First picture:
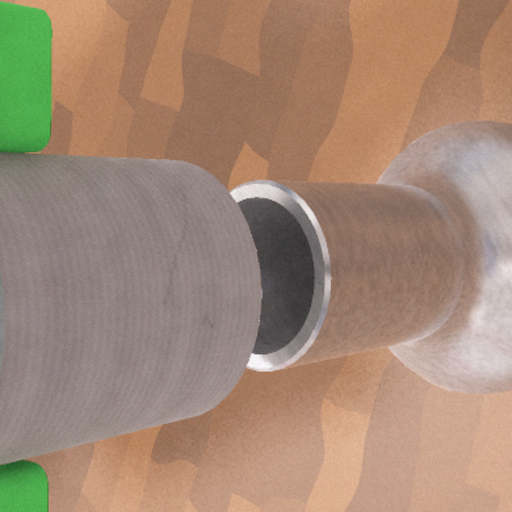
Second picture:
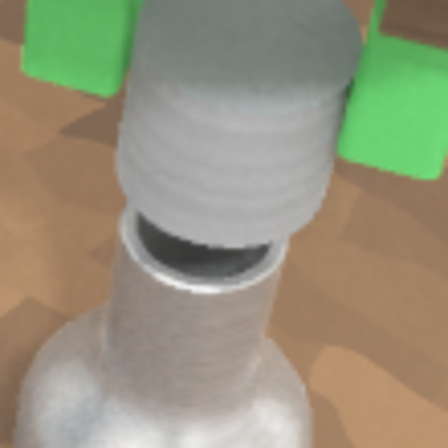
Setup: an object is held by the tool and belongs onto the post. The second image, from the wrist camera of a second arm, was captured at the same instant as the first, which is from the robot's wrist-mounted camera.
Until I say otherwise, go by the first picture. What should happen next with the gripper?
It's lined up and straight, so slide it straight on.
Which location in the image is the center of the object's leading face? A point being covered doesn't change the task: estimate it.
(172, 288)
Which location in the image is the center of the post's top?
(256, 275)
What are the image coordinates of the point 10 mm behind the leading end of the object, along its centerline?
(43, 301)
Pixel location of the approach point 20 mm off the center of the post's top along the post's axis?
(15, 296)
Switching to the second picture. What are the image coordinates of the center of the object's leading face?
(220, 171)
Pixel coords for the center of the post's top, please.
(204, 226)
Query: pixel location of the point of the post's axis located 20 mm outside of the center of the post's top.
(234, 82)
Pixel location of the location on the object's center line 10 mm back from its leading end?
(236, 97)
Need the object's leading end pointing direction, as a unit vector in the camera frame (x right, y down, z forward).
[-0.02, 0.61, 0.79]
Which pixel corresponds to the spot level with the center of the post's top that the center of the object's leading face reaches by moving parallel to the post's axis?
(208, 227)
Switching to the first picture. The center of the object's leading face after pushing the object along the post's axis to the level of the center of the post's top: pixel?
(256, 280)
